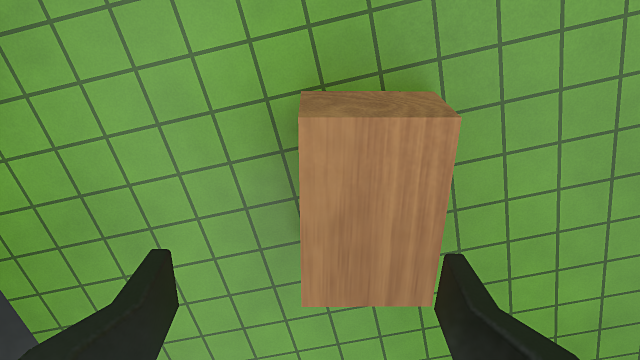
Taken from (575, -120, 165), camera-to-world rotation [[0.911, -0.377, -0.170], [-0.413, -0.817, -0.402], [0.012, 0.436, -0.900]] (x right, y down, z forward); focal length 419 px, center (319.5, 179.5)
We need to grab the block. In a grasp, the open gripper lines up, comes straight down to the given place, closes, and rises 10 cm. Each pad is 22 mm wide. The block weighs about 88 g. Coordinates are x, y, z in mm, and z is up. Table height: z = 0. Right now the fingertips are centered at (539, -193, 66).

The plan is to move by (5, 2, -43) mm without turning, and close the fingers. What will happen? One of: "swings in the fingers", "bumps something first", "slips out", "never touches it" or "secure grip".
bumps something first

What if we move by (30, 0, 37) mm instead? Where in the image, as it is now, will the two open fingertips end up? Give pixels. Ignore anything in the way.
(244, 348) and (621, 352)

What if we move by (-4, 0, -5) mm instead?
(168, 274) and (421, 277)

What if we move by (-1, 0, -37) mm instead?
(201, 216) and (409, 220)

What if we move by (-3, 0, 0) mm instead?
(165, 283) and (427, 287)
